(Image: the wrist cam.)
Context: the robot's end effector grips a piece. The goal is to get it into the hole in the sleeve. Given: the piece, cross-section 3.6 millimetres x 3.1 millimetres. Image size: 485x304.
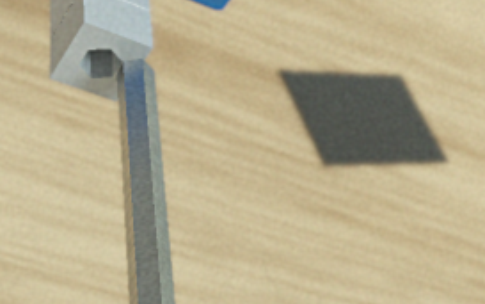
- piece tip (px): [135, 70]
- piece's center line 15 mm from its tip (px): [143, 189]
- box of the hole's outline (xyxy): [80, 48, 121, 78]
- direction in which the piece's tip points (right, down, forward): [-0.07, -0.74, 0.67]
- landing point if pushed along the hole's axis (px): [135, 65]
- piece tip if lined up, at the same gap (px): [101, 69]
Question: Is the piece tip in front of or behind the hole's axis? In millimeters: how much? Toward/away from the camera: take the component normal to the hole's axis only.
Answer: 0 mm
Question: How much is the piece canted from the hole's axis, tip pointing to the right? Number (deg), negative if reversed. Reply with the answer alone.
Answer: 0
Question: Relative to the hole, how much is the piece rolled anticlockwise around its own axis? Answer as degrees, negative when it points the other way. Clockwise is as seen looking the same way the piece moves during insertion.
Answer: 7
